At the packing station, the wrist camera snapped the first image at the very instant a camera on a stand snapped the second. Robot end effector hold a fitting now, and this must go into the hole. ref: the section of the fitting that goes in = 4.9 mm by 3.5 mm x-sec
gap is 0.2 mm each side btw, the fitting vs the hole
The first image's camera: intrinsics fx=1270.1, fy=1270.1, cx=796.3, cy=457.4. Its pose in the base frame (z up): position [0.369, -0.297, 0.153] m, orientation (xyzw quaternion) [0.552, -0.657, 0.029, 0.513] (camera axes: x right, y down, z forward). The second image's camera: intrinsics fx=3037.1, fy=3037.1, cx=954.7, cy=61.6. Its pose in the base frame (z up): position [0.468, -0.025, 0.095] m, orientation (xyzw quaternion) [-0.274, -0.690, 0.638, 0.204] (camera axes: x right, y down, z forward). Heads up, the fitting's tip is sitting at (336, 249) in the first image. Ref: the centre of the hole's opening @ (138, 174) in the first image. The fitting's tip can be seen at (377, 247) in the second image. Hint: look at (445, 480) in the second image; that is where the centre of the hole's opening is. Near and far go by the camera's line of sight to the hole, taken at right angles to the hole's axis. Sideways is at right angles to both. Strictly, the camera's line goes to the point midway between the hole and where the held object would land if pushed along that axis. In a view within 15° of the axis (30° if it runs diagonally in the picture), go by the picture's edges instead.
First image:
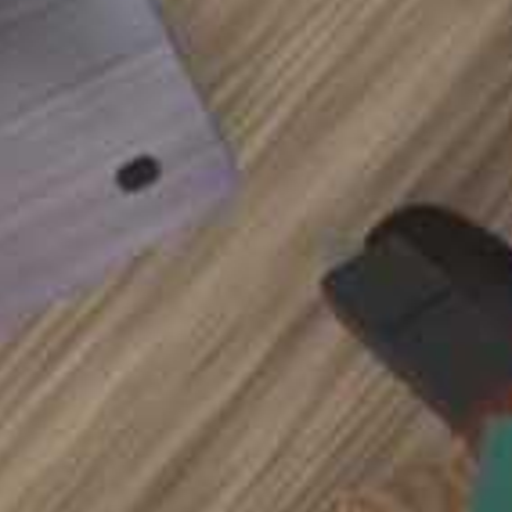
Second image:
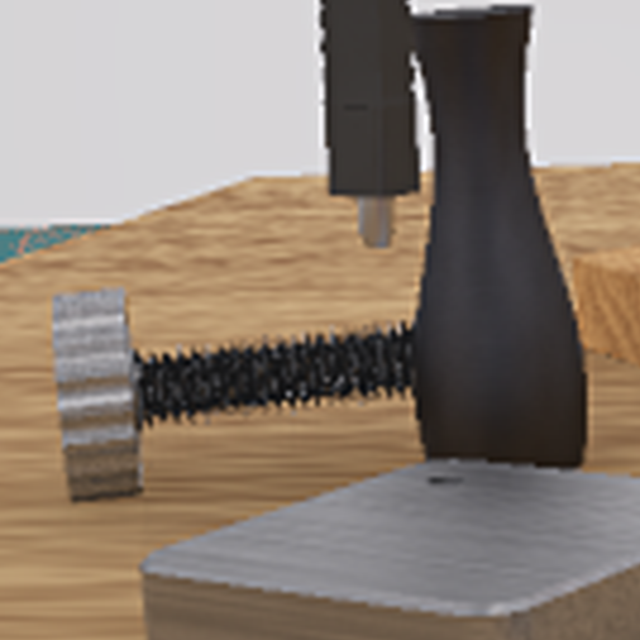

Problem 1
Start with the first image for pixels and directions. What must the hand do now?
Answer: Move the fitting 8 mm down in the image and 4 mm closer to the camera. Then slide it straight in.

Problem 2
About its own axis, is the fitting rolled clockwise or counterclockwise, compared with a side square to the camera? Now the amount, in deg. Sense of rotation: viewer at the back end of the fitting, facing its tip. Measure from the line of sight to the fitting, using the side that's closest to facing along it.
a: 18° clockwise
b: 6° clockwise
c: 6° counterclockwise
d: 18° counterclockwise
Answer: a
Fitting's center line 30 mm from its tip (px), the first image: (495, 396)
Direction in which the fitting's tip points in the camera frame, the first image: [-0.69, -0.56, 0.45]
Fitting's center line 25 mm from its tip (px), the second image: (367, 43)
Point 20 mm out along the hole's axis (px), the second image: (430, 318)
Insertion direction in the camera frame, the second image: [0.07, 0.99, 0.10]
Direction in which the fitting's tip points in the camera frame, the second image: [0.03, 1.00, 0.09]
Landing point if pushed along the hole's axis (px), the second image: (397, 473)
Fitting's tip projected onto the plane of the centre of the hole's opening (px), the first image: (210, 144)
